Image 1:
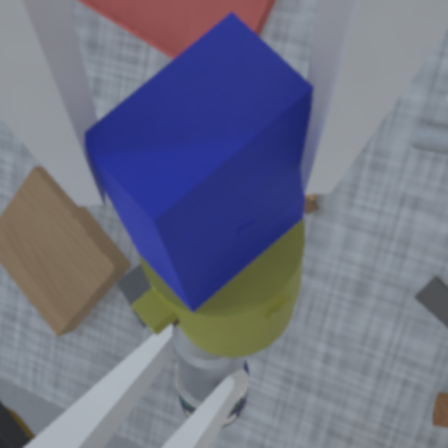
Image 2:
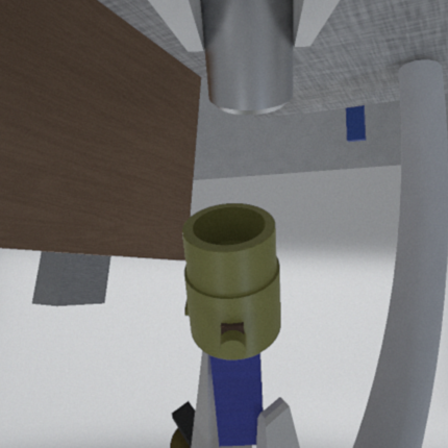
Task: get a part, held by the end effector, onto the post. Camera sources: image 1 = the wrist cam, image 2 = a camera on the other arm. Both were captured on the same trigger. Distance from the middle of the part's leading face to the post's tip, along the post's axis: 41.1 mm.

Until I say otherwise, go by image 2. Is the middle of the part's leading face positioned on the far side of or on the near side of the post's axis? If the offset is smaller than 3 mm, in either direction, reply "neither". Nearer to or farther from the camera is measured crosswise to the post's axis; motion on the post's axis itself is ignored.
neither
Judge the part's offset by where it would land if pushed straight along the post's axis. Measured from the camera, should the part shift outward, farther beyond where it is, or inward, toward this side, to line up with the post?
Inward
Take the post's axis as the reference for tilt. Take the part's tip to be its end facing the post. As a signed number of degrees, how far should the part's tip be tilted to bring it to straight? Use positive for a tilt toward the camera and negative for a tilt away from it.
+6°
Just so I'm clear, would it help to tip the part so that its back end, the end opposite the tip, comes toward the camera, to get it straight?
No
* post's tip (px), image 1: (209, 330)
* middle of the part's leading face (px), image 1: (233, 298)
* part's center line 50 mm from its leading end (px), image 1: (214, 209)
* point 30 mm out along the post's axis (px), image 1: (207, 293)
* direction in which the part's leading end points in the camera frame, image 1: [0.10, 0.23, 0.97]
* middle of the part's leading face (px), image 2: (229, 224)
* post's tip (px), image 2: (251, 102)
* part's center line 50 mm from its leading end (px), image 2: (237, 348)
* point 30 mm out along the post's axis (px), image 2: (255, 195)
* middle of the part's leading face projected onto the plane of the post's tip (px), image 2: (219, 101)
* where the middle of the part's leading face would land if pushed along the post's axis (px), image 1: (231, 348)
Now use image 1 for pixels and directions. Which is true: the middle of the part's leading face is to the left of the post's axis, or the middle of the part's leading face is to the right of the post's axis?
right
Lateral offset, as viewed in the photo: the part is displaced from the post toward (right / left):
Right
